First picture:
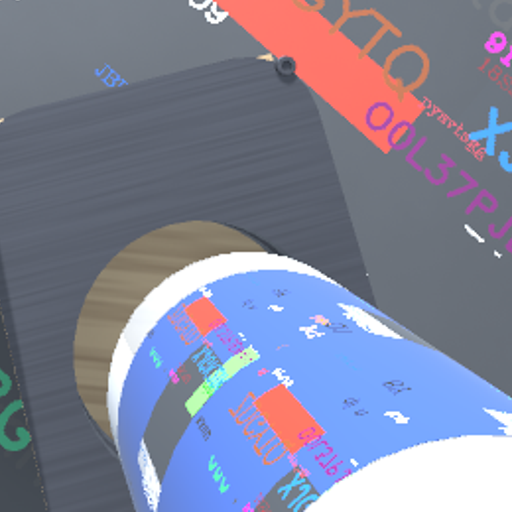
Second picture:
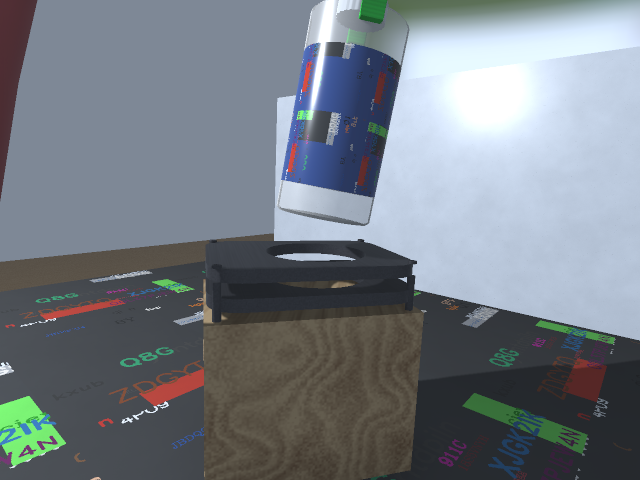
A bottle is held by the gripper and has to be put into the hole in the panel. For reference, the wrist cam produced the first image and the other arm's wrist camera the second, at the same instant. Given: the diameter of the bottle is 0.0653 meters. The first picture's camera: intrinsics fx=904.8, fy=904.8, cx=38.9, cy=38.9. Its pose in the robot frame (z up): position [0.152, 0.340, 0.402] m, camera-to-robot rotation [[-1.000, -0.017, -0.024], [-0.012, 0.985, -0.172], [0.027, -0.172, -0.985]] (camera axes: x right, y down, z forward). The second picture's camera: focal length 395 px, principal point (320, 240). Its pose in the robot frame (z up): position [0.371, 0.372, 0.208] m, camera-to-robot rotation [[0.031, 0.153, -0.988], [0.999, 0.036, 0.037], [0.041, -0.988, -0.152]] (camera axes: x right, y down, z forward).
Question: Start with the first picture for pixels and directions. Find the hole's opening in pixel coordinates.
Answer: (206, 356)
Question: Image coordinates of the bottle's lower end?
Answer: (245, 391)
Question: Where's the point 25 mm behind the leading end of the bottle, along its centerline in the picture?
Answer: (279, 435)
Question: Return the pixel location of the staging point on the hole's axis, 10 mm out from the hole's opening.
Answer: (214, 362)
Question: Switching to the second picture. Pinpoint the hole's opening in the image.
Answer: (315, 251)
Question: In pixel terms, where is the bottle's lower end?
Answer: (322, 216)
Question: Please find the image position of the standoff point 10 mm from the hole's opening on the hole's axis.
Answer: (316, 237)
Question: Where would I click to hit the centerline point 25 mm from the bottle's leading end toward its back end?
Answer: (329, 181)
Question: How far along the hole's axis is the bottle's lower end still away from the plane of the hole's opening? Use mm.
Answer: 24.0 mm
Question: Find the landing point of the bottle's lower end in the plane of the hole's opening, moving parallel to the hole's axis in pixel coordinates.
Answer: (321, 250)
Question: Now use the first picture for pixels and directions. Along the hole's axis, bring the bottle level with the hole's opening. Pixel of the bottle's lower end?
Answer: (222, 371)
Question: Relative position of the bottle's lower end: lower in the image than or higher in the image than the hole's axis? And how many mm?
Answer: 3.8 mm lower
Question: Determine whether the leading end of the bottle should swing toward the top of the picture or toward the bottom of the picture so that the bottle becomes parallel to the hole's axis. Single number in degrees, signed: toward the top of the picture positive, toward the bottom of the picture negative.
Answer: -9
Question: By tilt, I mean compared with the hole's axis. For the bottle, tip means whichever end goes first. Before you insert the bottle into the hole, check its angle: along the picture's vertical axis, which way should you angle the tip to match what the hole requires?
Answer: Down
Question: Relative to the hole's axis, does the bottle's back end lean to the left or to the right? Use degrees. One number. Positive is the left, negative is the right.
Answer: -1
